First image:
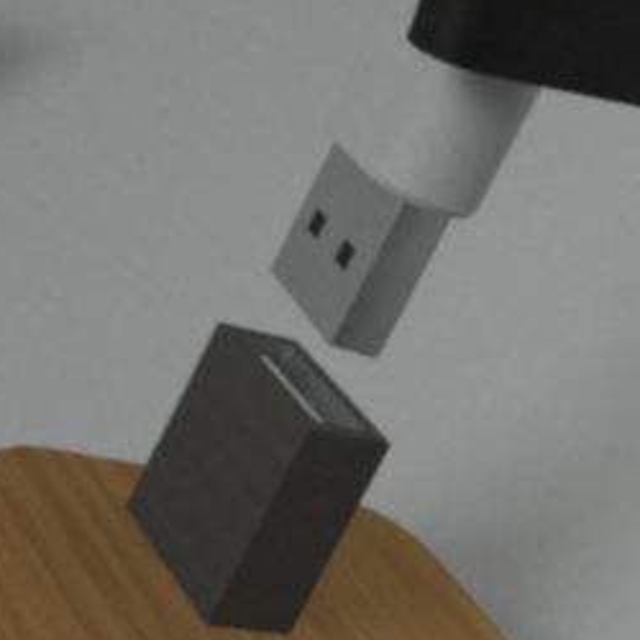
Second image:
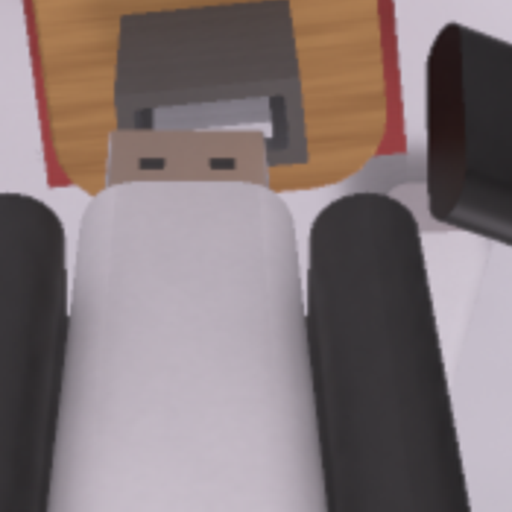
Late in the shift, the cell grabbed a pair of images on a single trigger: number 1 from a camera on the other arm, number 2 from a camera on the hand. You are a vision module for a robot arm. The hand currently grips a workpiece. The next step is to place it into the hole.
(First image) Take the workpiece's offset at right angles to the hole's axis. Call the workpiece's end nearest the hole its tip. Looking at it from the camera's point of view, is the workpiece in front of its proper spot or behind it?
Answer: behind
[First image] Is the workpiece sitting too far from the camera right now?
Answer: Yes
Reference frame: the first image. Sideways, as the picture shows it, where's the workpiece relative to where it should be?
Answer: Too far left
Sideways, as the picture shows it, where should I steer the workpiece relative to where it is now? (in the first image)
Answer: Further right
